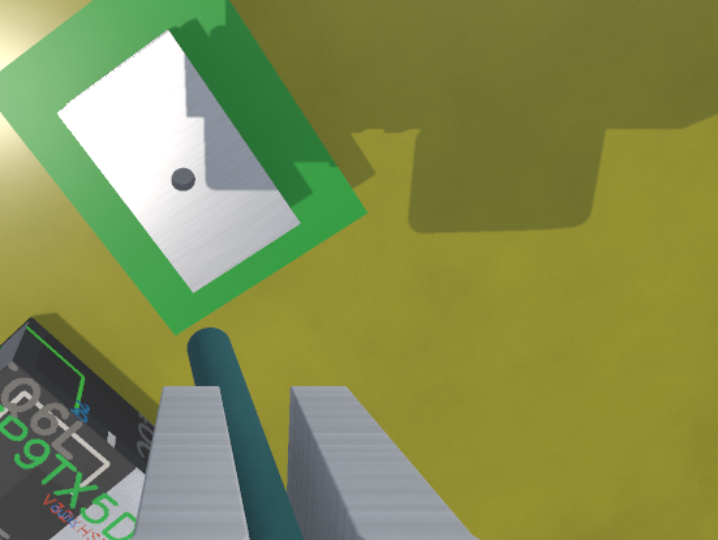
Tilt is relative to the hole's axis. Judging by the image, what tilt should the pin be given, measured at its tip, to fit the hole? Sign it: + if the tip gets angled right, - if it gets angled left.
4°

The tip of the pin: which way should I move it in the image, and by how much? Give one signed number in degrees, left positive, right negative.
-4°

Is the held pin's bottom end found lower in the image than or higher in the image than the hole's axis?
lower

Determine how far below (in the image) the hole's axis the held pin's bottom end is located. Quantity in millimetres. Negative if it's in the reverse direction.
2.2

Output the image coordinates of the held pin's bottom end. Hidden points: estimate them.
(208, 345)

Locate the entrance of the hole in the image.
(183, 179)

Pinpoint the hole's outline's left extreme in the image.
(171, 179)

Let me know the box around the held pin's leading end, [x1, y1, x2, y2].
[189, 328, 227, 362]

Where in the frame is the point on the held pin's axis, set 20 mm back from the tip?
(236, 437)

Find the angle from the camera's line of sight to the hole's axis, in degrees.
15

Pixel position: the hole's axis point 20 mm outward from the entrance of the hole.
(185, 200)

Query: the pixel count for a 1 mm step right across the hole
3.7

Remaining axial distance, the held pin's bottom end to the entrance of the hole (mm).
Unclear from nearly end-on: roughly 78 to 96 mm. A side view would help.

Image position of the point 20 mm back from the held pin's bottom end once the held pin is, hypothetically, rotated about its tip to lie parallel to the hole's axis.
(221, 438)

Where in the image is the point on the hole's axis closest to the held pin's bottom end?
(203, 331)

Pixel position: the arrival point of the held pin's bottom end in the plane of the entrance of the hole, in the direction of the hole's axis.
(186, 187)
